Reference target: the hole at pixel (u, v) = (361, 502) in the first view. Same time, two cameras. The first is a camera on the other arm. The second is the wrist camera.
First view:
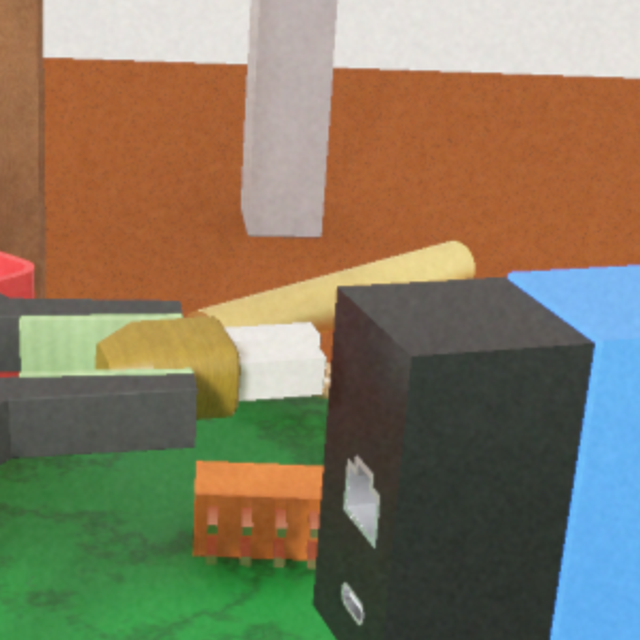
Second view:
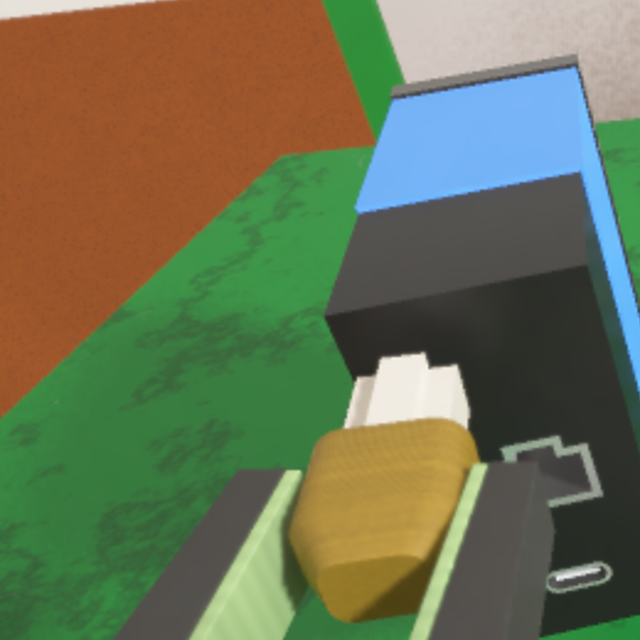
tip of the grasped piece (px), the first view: (313, 359)
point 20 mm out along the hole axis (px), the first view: (245, 514)
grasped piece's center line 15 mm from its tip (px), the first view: (225, 366)
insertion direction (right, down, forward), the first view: [0.95, -0.09, 0.29]
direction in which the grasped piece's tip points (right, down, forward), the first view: [0.95, -0.09, 0.29]
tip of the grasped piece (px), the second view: (414, 393)
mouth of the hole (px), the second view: (543, 480)
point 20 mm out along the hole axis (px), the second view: (543, 577)
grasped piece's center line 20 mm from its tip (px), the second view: (396, 493)
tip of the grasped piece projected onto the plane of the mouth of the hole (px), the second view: (419, 366)
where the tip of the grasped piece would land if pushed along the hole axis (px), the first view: (350, 357)
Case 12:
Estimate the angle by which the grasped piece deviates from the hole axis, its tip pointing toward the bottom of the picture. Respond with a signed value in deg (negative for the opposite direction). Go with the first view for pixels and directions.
0
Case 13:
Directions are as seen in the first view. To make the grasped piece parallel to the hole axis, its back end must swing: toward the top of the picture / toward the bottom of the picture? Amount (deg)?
0°
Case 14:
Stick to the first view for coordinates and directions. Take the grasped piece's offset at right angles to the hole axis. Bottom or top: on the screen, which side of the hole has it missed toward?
top
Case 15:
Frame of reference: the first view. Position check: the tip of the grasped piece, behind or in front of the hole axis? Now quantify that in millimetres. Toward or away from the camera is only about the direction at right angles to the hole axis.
0.3 mm in front
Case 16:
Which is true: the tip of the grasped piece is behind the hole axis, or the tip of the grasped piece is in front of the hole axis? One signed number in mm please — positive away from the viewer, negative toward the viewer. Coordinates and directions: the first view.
-0.3
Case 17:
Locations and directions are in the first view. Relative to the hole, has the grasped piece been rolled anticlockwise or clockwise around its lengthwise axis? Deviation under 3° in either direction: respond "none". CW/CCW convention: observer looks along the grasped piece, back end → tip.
clockwise
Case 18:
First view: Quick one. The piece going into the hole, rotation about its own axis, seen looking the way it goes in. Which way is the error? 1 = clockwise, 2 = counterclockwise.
1
